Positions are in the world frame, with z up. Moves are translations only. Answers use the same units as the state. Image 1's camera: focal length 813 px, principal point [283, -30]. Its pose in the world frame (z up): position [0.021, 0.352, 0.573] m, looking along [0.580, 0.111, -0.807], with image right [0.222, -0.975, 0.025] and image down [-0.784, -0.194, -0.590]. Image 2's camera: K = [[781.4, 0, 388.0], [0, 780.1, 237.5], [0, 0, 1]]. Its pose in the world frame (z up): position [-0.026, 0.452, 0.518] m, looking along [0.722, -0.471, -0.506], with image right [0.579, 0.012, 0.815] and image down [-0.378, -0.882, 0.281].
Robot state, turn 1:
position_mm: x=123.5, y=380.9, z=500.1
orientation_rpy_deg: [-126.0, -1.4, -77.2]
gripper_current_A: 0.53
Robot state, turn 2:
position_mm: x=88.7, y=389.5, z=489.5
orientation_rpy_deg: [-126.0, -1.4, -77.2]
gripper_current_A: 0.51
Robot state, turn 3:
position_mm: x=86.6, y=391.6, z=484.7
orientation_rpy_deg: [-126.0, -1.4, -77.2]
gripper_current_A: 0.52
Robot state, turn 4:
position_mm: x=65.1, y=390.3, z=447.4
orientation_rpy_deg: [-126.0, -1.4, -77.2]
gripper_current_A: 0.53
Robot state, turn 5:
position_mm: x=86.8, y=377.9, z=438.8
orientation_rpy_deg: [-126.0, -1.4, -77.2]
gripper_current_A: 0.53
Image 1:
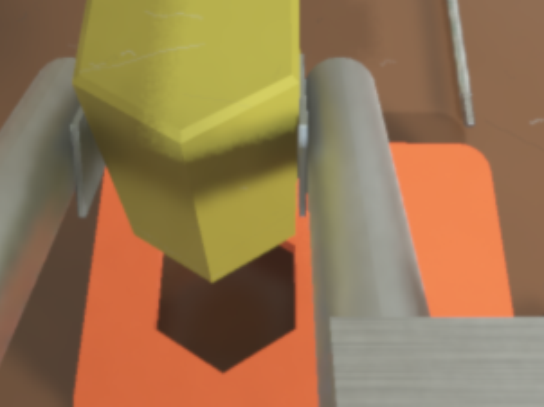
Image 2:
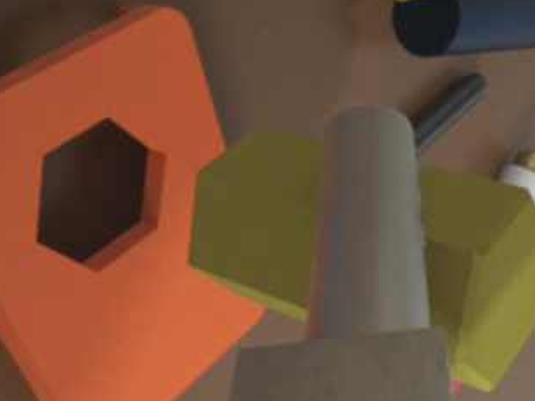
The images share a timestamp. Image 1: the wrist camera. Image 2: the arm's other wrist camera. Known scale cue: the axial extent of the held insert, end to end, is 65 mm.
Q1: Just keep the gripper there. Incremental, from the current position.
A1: x=0.0, y=0.0, z=0.0
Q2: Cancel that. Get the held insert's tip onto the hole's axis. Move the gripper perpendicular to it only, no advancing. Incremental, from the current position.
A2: x=-8.8, y=-3.2, z=0.0
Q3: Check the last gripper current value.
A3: 0.53 A
